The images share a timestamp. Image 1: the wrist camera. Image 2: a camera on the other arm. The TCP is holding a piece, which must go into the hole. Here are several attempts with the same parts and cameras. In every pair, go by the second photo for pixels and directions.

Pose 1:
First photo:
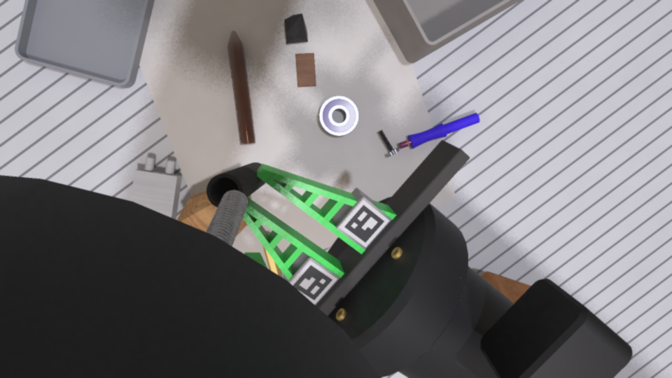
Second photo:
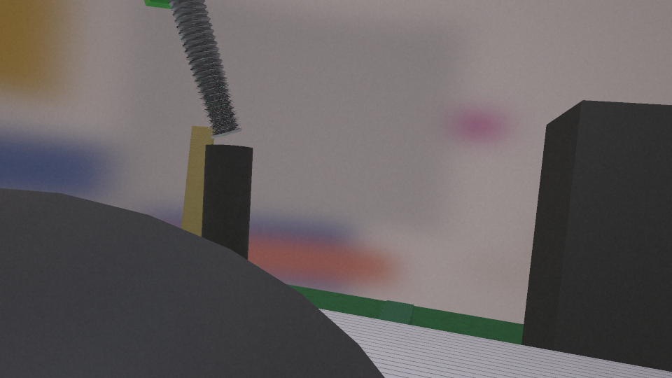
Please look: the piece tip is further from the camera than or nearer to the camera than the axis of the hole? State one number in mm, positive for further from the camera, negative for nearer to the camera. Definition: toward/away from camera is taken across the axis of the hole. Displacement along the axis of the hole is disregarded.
-4.5
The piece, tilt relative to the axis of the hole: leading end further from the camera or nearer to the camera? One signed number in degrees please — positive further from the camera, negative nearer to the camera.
8.2
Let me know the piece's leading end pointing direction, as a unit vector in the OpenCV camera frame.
[0.24, 0.95, 0.22]
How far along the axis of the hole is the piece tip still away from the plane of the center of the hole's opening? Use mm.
2.5 mm

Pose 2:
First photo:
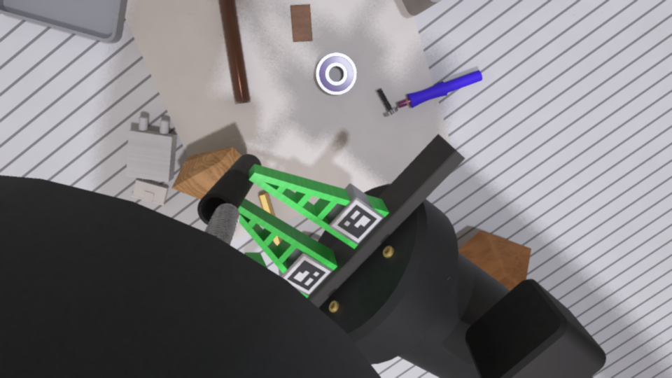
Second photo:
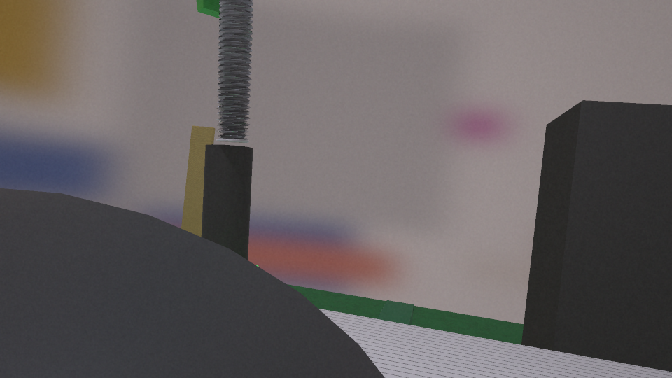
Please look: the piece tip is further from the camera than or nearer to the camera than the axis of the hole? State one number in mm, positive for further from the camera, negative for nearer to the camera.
-3.9
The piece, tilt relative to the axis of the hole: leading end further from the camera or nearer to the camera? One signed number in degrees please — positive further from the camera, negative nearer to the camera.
3.7
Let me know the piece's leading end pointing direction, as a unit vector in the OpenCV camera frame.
[-0.04, 1.00, 0.07]
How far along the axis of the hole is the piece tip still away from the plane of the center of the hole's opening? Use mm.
0.9 mm

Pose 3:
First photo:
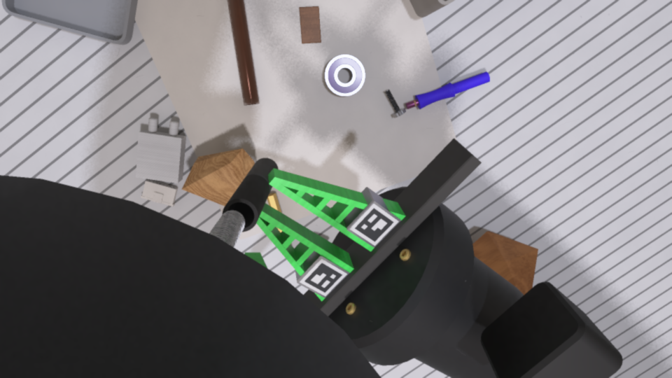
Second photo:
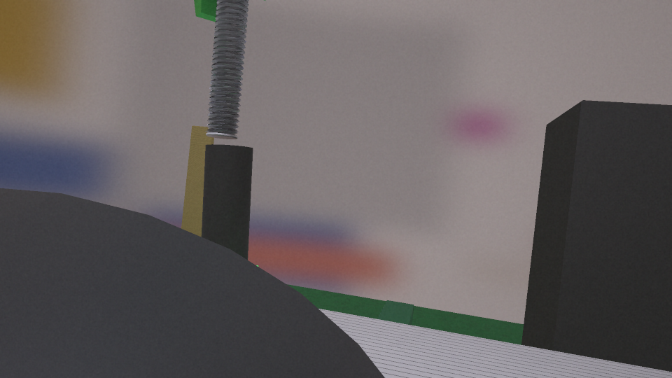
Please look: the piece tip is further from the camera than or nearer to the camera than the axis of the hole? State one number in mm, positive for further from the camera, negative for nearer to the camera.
1.3
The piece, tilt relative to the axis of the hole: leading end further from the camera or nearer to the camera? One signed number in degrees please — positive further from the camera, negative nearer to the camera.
0.0
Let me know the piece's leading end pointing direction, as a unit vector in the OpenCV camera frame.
[-0.08, 1.00, 0.00]
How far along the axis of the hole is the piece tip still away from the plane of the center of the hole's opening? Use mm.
2.3 mm

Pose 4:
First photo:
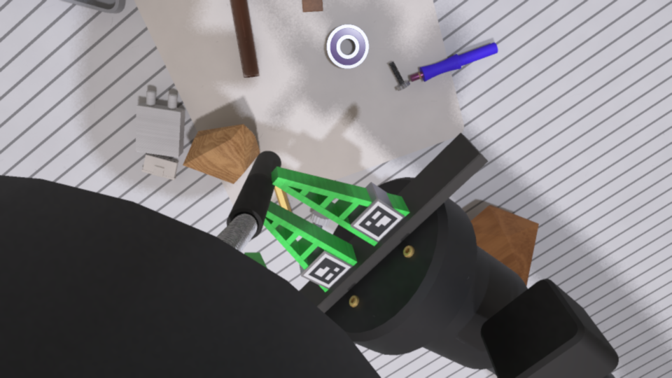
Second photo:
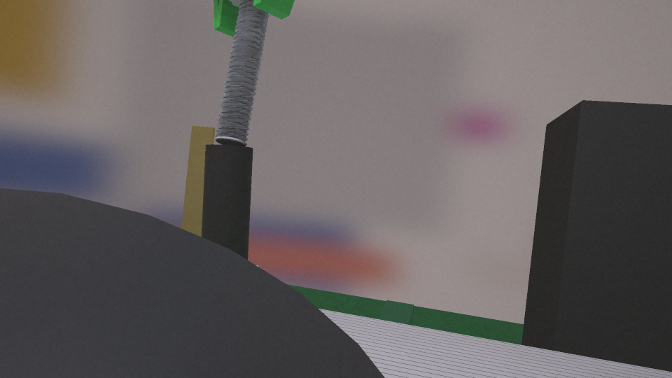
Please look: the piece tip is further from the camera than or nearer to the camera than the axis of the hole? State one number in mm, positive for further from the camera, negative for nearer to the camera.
-0.3
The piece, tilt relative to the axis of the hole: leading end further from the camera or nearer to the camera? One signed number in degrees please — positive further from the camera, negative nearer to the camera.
-8.1
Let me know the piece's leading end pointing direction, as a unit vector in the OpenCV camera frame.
[-0.13, 0.98, -0.16]
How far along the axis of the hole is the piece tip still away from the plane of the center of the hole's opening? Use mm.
0.8 mm

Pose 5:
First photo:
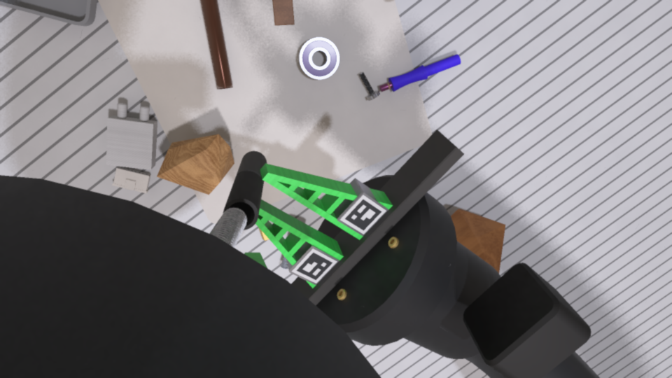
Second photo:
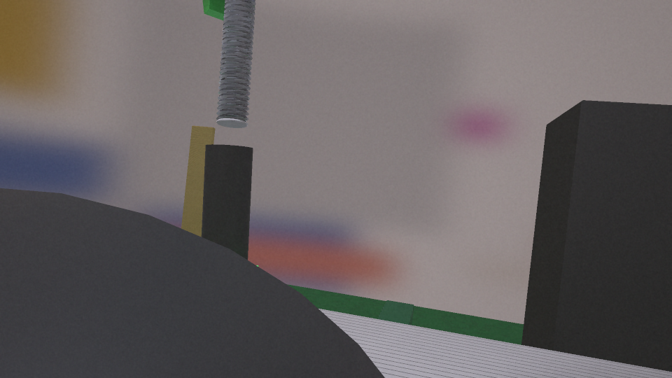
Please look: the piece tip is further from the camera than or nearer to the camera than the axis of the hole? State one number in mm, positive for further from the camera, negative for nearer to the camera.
1.5
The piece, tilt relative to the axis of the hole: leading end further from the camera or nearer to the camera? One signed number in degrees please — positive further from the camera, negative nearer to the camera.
-6.0
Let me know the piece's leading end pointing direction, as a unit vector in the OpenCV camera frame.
[-0.04, 0.99, -0.10]
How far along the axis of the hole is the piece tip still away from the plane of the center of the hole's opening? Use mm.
5.7 mm
